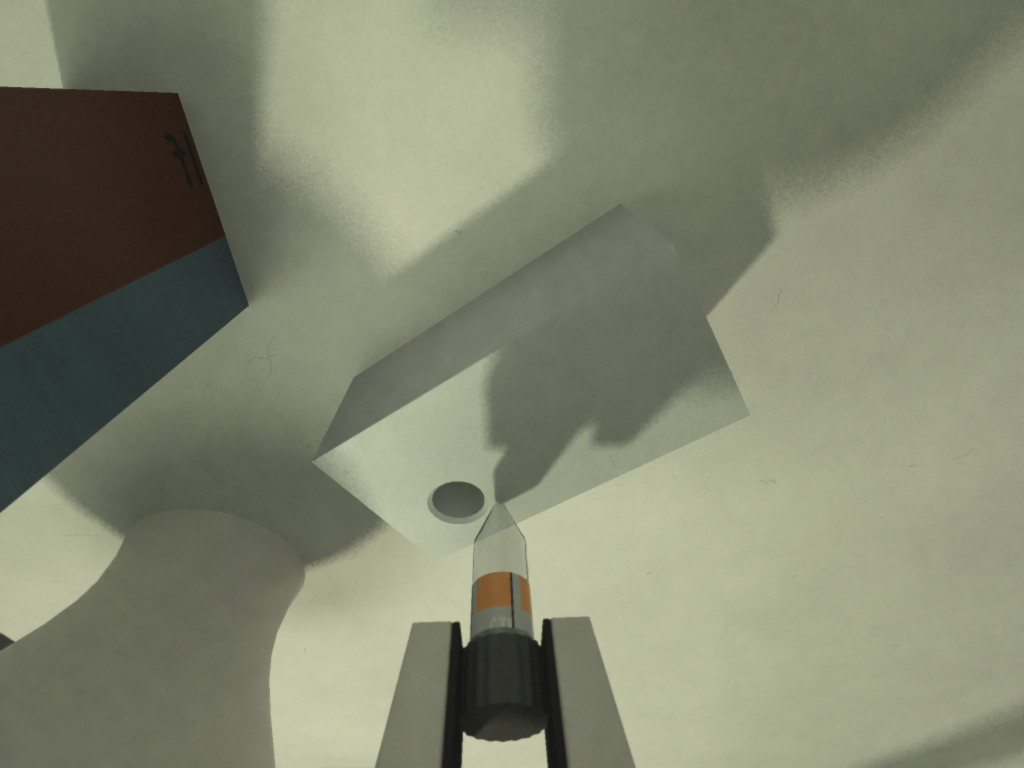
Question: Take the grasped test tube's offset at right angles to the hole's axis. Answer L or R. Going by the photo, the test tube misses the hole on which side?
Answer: R
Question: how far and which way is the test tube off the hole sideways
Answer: 8.5 mm right
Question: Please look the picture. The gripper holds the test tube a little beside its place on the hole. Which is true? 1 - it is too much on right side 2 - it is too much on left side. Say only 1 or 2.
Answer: 1
